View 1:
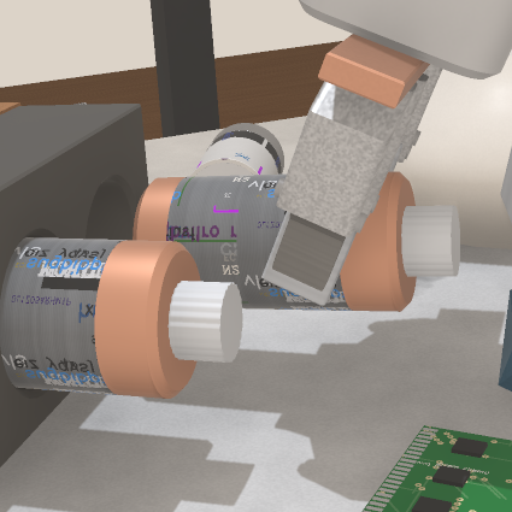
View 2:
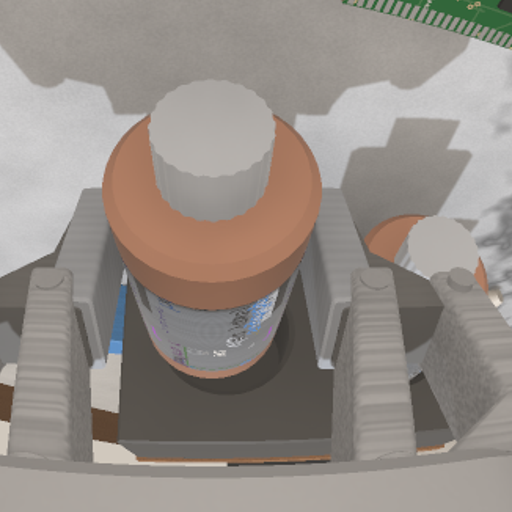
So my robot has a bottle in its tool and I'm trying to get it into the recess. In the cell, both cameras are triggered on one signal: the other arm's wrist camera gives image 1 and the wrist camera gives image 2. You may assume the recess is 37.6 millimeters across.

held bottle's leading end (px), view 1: (155, 241)
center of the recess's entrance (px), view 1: (114, 247)
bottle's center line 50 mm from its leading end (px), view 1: (331, 241)
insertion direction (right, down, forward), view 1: [-0.93, 0.00, 0.36]
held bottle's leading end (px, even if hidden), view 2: (212, 316)
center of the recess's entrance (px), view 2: (226, 328)
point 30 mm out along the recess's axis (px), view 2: (227, 286)
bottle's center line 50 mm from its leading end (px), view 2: (212, 231)
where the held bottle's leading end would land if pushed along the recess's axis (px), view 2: (212, 329)
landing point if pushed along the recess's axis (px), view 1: (119, 240)
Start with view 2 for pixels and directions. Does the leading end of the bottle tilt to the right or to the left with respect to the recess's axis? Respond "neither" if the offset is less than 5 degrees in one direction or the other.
neither
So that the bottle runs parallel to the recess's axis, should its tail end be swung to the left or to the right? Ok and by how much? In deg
left, 1 degree
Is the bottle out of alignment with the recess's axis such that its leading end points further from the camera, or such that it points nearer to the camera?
further
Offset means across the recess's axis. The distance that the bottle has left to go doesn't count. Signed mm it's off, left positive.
4.1 mm
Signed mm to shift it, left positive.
-4.1 mm
